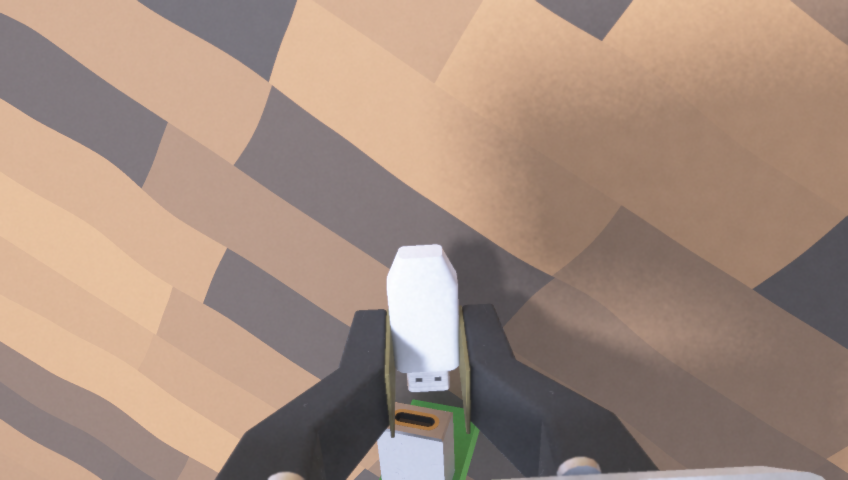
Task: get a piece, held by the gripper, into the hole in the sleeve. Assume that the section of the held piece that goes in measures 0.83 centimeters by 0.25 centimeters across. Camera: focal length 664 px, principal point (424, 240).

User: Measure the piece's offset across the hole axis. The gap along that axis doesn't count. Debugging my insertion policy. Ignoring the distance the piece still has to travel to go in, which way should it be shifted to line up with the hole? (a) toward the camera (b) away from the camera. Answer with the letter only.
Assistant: b
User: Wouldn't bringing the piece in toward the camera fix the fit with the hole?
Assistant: No
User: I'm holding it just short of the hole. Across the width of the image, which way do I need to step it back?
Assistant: To the left.
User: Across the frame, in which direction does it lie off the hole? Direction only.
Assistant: right
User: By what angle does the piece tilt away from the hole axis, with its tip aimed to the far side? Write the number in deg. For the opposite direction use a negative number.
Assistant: 0
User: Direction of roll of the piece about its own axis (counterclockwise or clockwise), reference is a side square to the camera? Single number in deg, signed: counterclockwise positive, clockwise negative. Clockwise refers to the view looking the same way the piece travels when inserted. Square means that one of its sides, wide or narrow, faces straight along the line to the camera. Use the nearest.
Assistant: -1
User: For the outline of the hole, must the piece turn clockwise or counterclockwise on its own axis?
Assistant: Clockwise
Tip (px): (429, 387)
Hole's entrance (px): (414, 419)
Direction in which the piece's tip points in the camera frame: [0.05, 0.85, 0.52]
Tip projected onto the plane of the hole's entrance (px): (431, 421)
